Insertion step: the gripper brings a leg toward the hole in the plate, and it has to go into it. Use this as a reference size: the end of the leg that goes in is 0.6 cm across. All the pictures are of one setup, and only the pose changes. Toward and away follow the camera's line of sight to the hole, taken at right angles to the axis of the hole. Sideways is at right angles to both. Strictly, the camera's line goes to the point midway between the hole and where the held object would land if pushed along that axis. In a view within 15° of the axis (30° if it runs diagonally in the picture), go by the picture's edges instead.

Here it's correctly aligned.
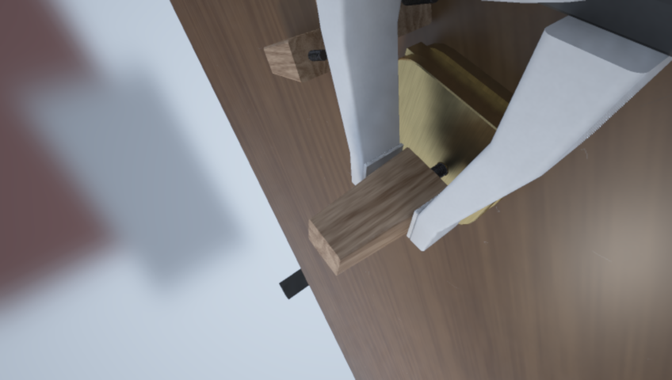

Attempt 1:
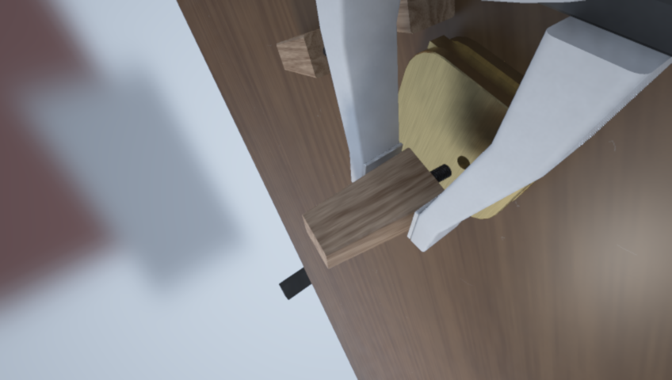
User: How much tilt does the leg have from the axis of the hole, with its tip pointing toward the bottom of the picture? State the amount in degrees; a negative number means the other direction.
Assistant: +5

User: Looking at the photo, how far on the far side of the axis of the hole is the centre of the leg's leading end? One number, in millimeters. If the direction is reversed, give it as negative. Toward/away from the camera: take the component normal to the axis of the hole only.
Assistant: +0.4

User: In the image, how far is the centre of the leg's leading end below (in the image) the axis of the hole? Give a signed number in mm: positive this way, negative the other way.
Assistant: -1.2

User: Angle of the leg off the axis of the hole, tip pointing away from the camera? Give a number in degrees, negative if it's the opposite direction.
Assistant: -8

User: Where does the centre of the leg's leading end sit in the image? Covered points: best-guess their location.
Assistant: (447, 170)

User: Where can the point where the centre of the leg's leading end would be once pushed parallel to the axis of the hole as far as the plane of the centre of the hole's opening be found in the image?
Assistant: (461, 160)

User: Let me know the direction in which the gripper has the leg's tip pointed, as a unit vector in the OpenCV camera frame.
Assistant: [0.86, -0.45, 0.23]

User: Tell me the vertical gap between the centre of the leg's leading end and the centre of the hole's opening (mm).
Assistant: 8.7 mm

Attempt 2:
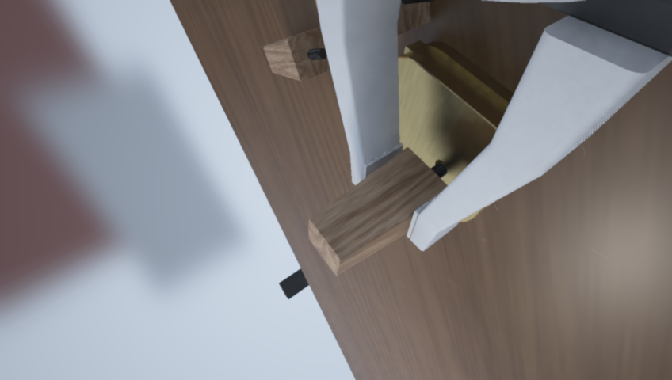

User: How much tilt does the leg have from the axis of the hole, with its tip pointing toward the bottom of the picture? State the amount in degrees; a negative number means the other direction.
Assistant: 0

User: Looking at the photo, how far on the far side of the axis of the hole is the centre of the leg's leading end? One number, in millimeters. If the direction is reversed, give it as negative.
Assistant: -0.5

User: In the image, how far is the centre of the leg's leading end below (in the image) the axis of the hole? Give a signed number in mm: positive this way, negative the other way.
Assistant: +1.1

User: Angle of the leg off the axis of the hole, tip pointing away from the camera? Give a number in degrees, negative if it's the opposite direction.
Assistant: 0

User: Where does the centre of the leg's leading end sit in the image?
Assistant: (442, 168)

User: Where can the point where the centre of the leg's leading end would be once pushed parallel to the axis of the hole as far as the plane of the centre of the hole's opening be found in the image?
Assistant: (443, 168)

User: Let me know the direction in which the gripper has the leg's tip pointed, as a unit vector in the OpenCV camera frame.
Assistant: [0.79, -0.48, 0.37]

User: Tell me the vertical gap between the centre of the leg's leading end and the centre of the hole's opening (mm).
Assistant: 0.6 mm
